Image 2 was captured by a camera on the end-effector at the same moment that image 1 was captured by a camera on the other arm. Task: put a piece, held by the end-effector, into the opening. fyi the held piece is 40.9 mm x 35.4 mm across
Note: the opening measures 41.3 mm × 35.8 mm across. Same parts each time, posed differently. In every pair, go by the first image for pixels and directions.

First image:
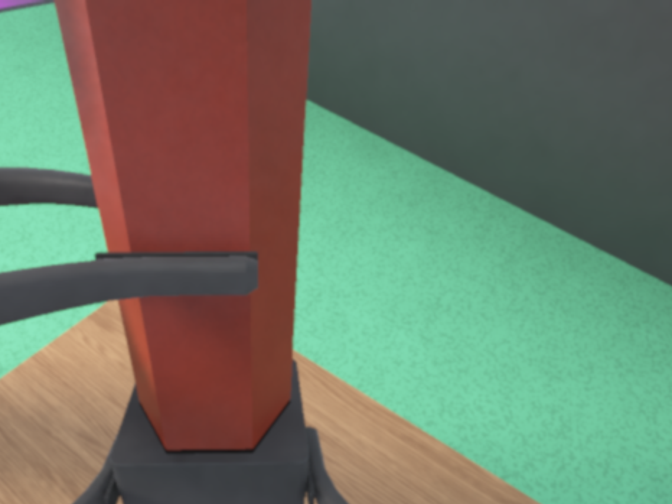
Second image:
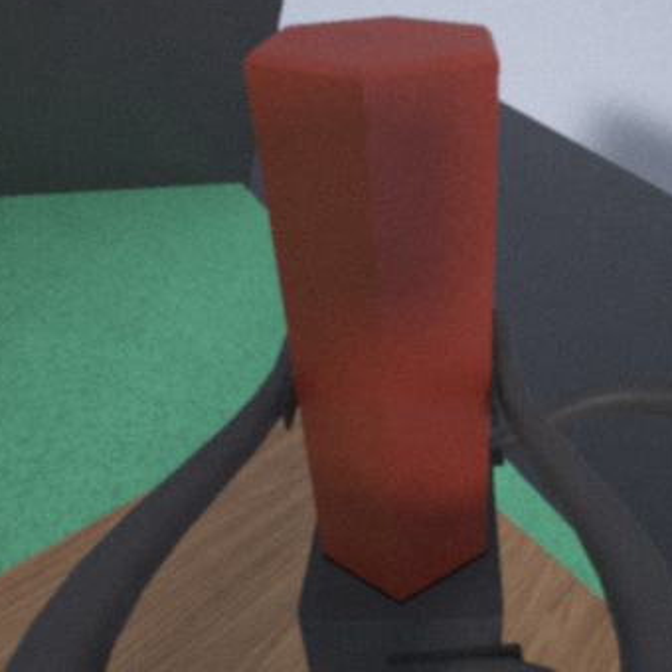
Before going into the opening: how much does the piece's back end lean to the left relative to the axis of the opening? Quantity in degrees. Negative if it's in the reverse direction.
0
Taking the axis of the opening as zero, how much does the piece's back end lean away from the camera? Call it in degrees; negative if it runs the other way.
0

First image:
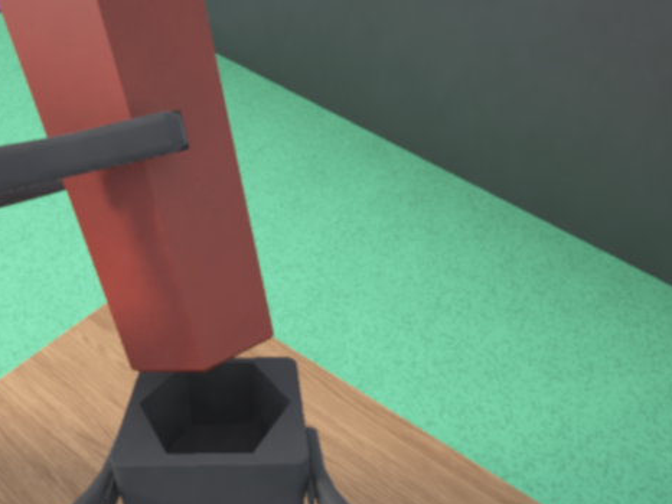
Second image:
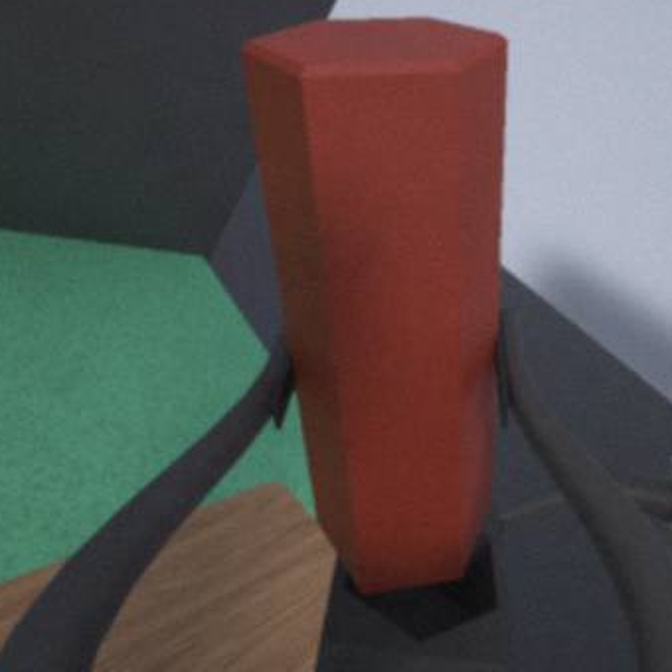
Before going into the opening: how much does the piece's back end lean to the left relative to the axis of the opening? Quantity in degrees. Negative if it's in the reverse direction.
10
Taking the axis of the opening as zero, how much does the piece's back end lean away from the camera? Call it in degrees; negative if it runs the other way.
13
